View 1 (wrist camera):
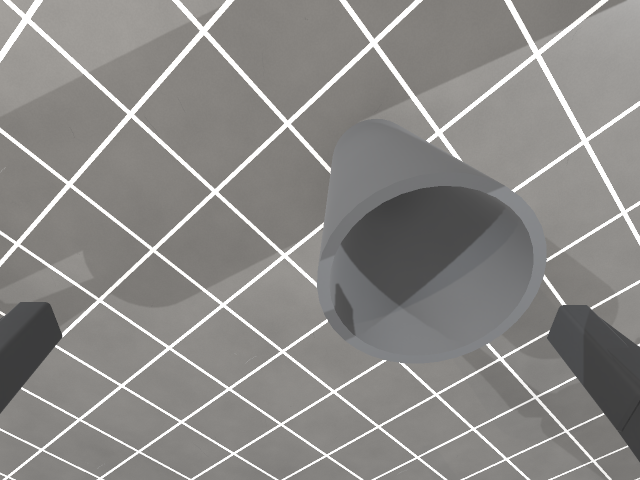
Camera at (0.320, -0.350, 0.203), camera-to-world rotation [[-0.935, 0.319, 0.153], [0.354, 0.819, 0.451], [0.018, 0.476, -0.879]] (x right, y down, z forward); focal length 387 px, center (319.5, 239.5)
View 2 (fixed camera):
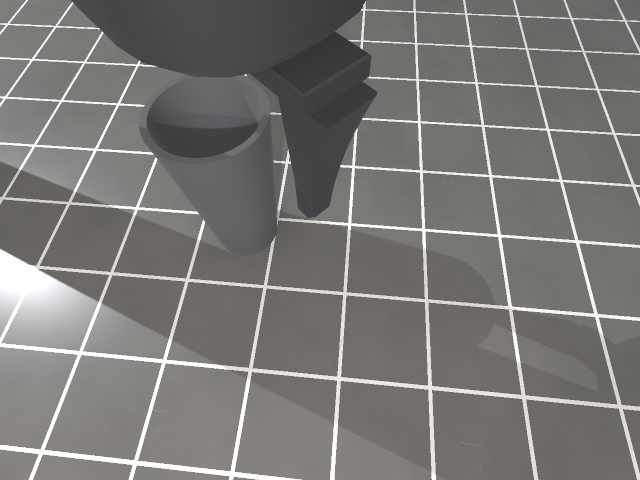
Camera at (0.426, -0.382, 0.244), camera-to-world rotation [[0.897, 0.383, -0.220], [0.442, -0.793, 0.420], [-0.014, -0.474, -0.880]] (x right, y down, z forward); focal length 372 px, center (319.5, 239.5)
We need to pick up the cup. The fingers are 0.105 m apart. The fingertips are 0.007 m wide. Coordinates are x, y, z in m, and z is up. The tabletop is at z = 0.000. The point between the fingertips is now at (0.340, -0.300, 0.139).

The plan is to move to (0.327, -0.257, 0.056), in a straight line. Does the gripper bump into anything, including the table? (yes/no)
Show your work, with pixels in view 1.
Path of the gripper's tip: (309, 320) to (373, 258)
Height above the table: 0.139 m to 0.056 m
After 0.030 m, a finger hits the cup at (521, 304).
Answer: yes
